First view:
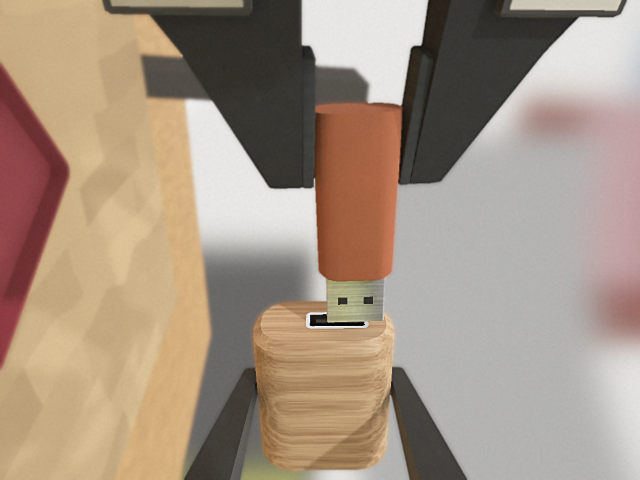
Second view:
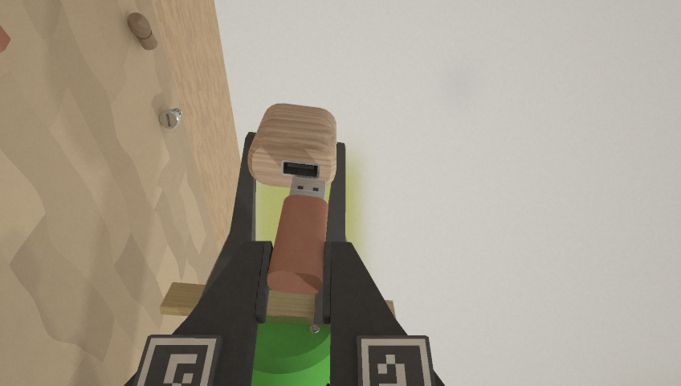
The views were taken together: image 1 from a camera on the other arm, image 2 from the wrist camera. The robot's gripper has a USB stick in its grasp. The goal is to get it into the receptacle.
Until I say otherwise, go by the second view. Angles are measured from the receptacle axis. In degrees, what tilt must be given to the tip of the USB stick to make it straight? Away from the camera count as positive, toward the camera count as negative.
+6.2°

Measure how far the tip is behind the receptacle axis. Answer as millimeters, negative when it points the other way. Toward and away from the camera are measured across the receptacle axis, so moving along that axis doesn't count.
+3.2

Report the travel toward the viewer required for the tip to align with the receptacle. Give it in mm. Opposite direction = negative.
+3.2

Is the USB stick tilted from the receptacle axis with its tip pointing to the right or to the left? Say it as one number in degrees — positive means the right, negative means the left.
+1.0

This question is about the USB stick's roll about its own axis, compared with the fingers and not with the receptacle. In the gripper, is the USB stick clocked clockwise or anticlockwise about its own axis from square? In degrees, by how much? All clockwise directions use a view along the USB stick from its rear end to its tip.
clockwise, 6.3°

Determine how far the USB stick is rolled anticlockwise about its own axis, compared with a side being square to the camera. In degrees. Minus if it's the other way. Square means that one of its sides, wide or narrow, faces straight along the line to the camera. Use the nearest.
+2.2
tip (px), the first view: (354, 315)
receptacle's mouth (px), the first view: (336, 320)
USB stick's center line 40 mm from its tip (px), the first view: (356, 129)
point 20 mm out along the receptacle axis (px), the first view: (337, 238)
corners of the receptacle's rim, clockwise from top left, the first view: (310, 314), (362, 314), (365, 326), (309, 326)
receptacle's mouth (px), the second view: (300, 169)
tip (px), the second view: (309, 183)
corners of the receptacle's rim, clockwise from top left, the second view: (283, 161), (318, 165), (316, 177), (282, 173)
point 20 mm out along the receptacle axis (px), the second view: (295, 201)
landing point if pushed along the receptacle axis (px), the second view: (309, 178)
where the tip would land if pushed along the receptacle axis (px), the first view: (354, 328)
